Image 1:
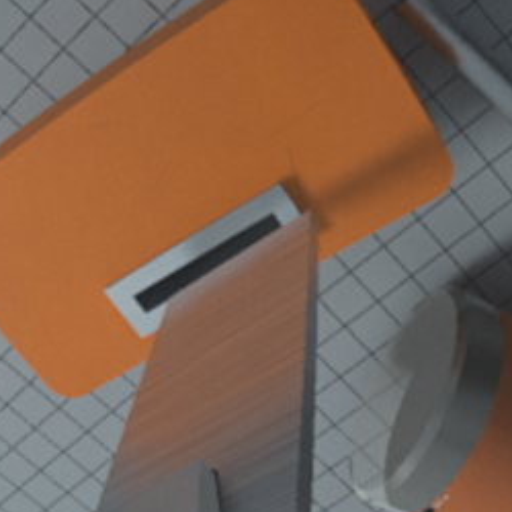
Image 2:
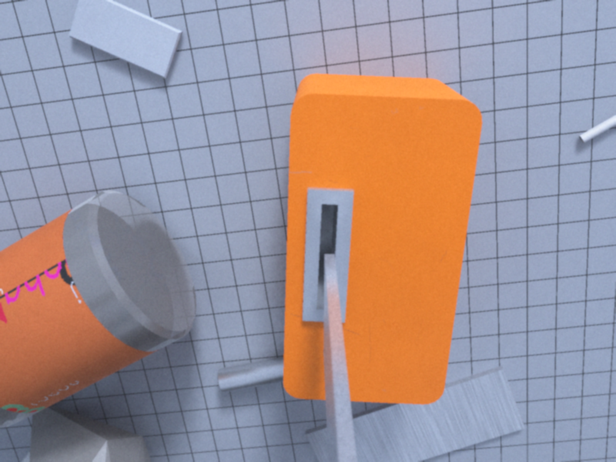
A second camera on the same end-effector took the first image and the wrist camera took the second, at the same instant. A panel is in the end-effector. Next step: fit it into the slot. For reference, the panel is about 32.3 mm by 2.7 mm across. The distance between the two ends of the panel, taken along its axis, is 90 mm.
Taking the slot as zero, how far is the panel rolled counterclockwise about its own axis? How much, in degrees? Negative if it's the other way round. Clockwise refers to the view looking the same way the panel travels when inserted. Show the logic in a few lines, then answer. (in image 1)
Across its tip, its midline runs from [237, 254] to [246, 265]
Matched to the slot, that would run from [238, 254] to [246, 265]
So it's rolled about 2° counterclockwise
So: 2
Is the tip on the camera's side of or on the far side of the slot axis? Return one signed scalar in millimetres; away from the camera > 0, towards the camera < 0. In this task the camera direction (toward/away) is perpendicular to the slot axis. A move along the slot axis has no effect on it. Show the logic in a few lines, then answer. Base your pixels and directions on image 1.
Image 1: tip at [242, 259], slot at [207, 264]
Image 2: tip at [328, 305], slot at [327, 258]
Let g be the gap along the axis, d the offset away from image 1's camera, and s the offset to the right in image 1
s ≈ 6.4 mm
In image 1 it looks -2.2 mm out along the axis: 0.43 g + 0.9 d - 0.04 s = -2.2
In image 2 it looks 13.5 mm out along the axis: 0.4 g - 0.68 d + 0.62 s = 13.5
Solving: g = 11.1 mm, d = -7.5 mm
So: -7.5
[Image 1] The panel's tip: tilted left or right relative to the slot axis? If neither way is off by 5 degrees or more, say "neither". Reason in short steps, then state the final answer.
Tip at [242, 259]
50 mm back along its center line: [211, 406]
If it were straight, that would be at [220, 411]
The difference has a component of 9.2 px left
At about 7.34 px/mm, that's 9.2 / 7.34 = 1.3 mm
Its rear end leans asin(1.3 / 50) = 1° that way, so its tip points right
So: neither
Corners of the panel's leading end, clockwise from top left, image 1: [169, 297], [310, 208], [319, 220], [178, 308]
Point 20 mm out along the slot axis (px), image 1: [196, 310]
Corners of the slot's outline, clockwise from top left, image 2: [321, 204], [338, 204], [332, 310], [316, 309]
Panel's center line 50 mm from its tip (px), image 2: [336, 417]
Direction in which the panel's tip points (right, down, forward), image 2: [0.00, -0.35, 0.94]
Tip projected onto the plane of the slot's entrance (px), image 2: [328, 288]
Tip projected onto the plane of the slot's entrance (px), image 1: [245, 236]
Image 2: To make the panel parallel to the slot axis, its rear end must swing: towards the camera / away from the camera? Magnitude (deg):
Away, 1 degree
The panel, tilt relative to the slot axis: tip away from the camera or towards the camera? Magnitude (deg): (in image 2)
Away, 1 degree
